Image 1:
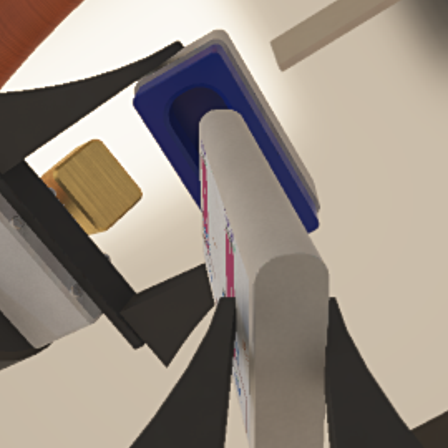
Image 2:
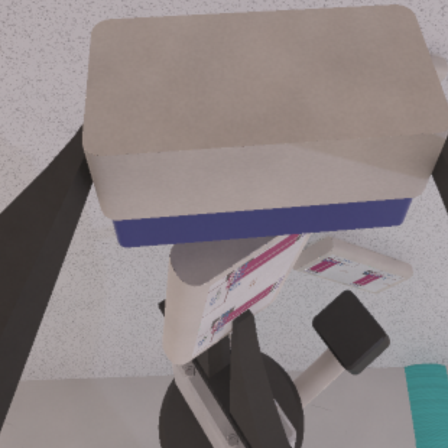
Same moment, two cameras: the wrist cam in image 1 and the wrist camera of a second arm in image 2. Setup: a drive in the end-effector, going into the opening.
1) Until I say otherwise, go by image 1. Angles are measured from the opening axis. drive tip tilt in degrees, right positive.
-8.6
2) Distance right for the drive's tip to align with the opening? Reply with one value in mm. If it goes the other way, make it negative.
1.1
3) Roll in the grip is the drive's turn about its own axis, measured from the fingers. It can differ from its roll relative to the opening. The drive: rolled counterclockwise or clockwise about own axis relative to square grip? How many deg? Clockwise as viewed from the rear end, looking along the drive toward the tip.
0.2° clockwise
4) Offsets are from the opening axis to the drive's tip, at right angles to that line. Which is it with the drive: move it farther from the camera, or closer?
Move it closer to the camera, 1.3 mm.
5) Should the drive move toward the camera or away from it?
toward
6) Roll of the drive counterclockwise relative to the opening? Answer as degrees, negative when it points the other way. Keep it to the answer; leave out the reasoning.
-29.7
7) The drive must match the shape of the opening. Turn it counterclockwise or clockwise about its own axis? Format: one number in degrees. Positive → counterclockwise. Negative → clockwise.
29.7
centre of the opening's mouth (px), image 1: (228, 166)
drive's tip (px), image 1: (223, 189)
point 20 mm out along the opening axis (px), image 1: (227, 187)
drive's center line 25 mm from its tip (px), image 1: (235, 223)
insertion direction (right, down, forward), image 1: [-0.05, -0.34, 0.94]
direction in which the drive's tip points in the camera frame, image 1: [-0.20, -0.35, 0.91]
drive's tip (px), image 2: (254, 221)
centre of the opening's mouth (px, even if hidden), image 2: (257, 178)
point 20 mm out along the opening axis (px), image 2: (254, 219)
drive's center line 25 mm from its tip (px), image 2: (242, 254)
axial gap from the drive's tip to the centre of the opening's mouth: 18.3 mm
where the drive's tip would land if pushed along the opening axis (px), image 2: (256, 184)
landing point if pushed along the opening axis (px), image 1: (224, 169)
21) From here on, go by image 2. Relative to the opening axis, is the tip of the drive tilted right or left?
right
